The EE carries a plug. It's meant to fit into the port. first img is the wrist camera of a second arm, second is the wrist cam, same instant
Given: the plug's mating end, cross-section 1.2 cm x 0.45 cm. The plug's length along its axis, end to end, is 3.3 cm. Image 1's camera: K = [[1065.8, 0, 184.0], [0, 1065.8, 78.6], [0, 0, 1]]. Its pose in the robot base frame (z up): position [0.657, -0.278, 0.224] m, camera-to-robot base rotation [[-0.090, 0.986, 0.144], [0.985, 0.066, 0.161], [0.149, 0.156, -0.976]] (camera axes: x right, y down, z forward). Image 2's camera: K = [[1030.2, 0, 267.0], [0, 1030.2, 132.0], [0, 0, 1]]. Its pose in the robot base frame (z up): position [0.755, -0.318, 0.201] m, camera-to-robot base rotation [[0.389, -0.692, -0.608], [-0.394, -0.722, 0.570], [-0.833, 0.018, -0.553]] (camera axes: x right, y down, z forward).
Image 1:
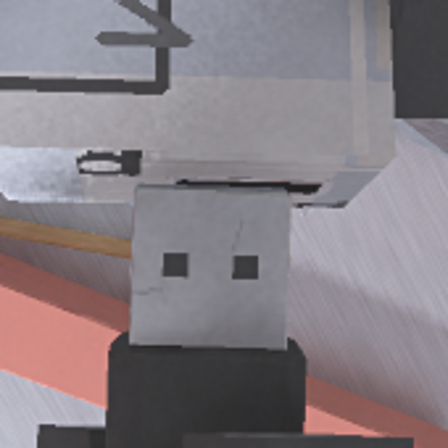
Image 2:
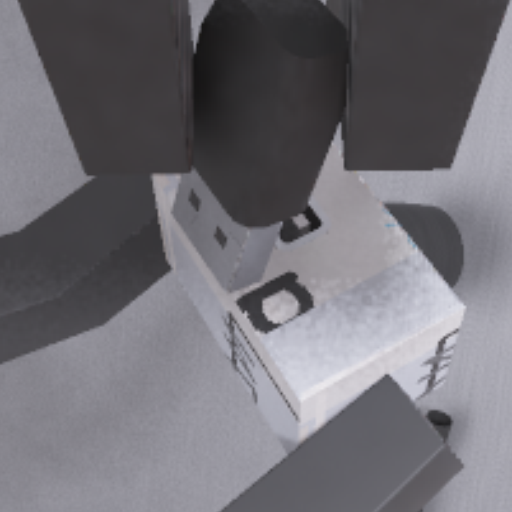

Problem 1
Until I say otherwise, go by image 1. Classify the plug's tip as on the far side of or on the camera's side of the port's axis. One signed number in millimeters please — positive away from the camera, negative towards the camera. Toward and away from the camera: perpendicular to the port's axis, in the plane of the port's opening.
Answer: -10

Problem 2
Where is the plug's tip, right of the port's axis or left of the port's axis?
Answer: left

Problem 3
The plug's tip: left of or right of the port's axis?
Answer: left

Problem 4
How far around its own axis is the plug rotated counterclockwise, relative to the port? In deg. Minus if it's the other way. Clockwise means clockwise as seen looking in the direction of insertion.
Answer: 2

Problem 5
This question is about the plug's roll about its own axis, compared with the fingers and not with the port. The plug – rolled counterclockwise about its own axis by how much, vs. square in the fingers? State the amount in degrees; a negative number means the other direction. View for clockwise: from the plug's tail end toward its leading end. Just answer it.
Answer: 33

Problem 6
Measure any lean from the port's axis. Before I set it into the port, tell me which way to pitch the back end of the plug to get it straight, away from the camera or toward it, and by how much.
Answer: Toward the camera by 16°

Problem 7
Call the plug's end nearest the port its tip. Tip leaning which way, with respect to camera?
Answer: Toward the camera.
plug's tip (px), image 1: [211, 188]
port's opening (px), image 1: [247, 186]
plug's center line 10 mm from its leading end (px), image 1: [207, 317]
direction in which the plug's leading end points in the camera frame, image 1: [0.03, -1.00, 0.02]
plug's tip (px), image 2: [215, 247]
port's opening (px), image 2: [275, 195]
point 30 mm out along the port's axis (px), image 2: [273, 7]
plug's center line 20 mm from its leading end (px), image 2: [257, 113]
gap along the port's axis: 2 mm
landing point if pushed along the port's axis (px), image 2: [216, 257]
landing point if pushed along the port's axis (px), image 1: [212, 161]

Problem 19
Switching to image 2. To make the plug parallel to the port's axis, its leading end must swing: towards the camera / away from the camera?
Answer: away
